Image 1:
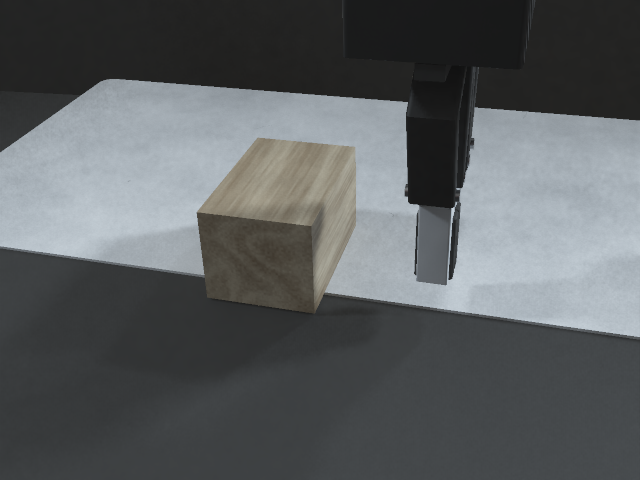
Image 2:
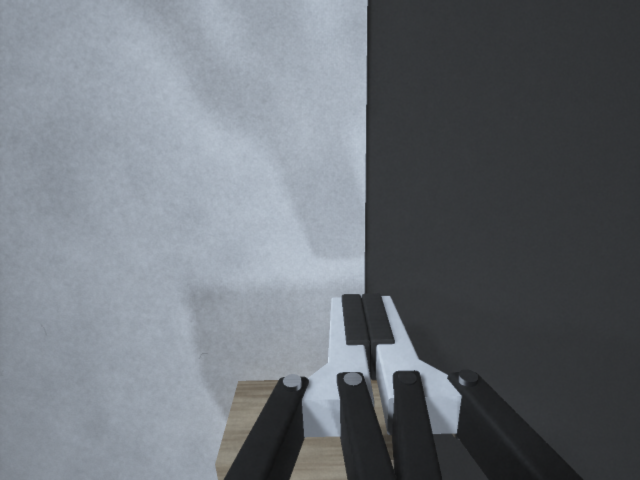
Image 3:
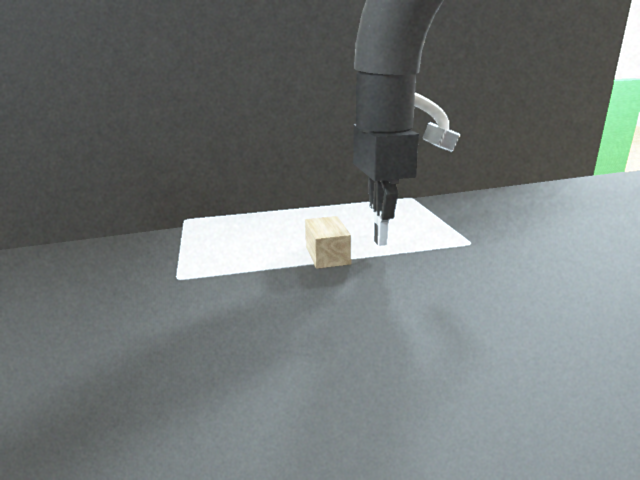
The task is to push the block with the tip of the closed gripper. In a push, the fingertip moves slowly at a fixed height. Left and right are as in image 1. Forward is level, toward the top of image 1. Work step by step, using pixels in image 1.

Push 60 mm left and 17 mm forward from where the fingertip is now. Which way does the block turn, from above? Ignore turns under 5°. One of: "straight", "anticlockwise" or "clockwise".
Center of mass: [284, 219]
Path: [435, 268] to [287, 249]
Looking along the push, its line passes 18 mm left of the center of mass.
Pushing on the left turns it clockwise.
Answer: clockwise
